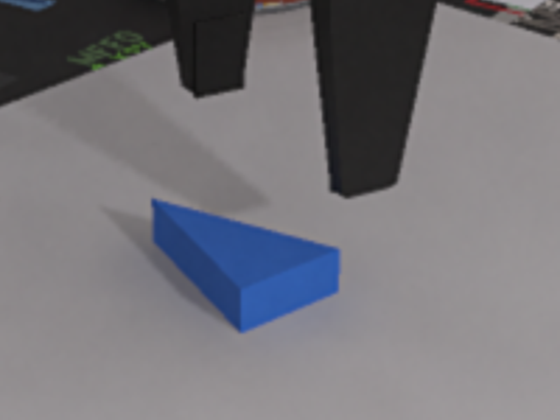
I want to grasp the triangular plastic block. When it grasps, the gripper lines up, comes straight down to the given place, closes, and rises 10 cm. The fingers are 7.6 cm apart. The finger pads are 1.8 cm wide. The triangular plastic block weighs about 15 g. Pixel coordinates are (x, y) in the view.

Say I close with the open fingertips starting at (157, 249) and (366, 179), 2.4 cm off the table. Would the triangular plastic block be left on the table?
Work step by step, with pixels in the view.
Way in: clear.
Between the pads: nothing. They close 1.0 cm short of it.
Answer: Yes
